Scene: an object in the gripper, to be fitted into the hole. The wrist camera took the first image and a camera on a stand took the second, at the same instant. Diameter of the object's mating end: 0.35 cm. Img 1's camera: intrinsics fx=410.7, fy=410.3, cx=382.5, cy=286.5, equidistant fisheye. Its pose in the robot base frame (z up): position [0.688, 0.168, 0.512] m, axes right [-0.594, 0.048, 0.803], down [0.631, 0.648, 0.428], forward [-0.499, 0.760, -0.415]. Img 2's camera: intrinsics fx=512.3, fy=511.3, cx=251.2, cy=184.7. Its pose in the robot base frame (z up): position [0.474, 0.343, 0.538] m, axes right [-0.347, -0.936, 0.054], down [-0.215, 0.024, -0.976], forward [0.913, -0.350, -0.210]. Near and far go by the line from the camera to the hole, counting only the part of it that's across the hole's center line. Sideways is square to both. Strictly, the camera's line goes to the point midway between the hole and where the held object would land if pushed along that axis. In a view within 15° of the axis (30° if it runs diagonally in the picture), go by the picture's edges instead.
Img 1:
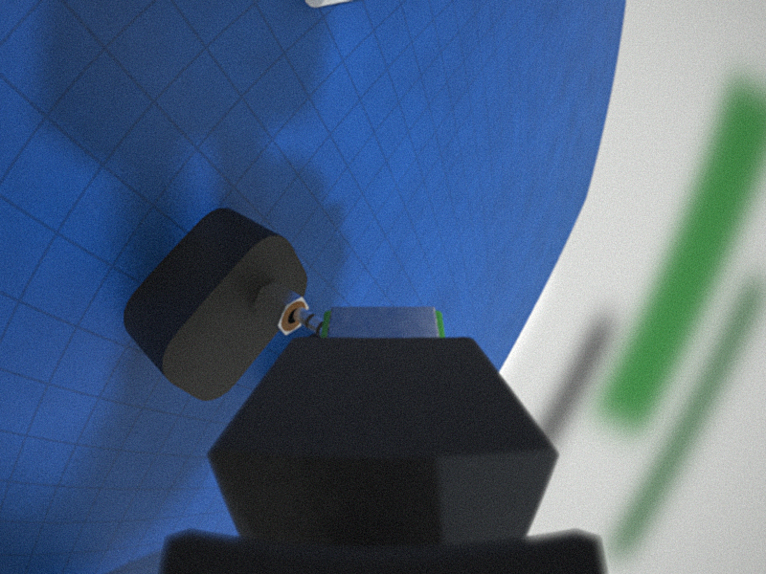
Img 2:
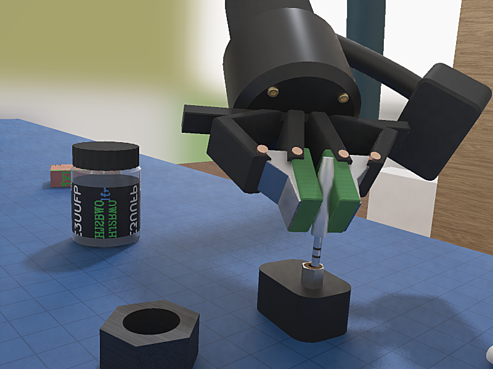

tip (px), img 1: [297, 312]
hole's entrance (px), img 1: [293, 316]
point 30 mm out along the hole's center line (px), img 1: [400, 384]
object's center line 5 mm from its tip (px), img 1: [312, 322]
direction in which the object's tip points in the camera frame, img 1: [-0.80, -0.40, 0.44]
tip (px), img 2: [315, 266]
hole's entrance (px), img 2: [313, 265]
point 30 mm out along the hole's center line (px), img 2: [318, 197]
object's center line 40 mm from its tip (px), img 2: [326, 174]
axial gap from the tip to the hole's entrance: 0.2 mm
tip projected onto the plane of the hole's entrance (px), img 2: [314, 266]
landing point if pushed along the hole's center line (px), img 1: [296, 312]
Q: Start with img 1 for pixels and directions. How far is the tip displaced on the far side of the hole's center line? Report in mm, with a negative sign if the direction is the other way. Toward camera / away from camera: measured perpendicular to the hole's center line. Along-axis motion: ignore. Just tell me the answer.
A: 0.1
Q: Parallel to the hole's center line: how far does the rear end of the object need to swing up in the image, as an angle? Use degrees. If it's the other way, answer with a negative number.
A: -1
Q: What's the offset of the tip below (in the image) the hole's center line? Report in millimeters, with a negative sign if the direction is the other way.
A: -1.1
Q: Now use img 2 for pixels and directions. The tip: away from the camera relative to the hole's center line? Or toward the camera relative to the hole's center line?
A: toward
